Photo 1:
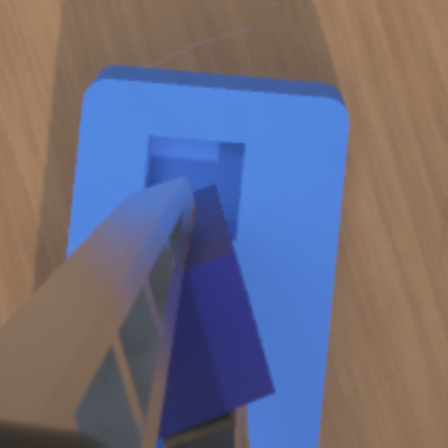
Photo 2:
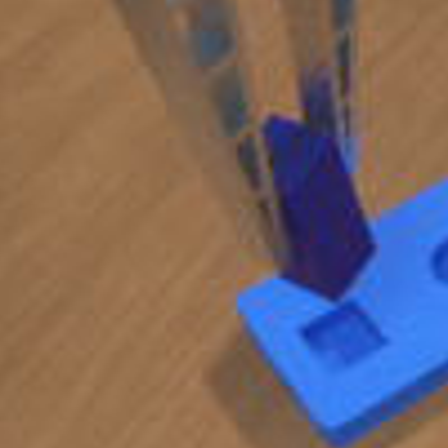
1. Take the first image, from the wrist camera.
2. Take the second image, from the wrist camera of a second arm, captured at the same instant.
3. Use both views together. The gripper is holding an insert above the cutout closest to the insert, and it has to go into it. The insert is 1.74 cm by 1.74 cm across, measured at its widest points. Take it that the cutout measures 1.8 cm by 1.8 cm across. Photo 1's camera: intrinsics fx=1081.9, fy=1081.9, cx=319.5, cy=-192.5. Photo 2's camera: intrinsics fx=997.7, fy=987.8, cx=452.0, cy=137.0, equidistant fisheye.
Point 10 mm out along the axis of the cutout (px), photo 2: [338, 316]
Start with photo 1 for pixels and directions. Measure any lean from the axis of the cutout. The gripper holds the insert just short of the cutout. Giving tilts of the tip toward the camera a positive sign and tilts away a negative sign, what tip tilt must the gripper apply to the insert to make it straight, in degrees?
+7°
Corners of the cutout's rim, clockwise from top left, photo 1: [149, 135], [244, 143], [235, 239], [139, 231]
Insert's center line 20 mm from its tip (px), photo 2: [305, 213]
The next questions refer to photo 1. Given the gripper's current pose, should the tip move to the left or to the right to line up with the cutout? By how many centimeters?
0.0 cm
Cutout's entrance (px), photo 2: [342, 336]
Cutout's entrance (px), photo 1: [192, 187]
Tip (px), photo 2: [328, 264]
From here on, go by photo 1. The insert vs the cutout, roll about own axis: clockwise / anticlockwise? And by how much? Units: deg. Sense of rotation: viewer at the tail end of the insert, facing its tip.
Anticlockwise, 23°
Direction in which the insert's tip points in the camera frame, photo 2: [0.16, 0.67, 0.73]
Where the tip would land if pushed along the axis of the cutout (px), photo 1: [192, 187]
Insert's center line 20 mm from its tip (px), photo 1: [181, 295]
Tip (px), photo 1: [178, 256]
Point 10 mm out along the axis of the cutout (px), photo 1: [188, 205]
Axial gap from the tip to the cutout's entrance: 3.3 cm
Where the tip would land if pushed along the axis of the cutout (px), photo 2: [342, 336]
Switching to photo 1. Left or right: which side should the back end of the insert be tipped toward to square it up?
Left
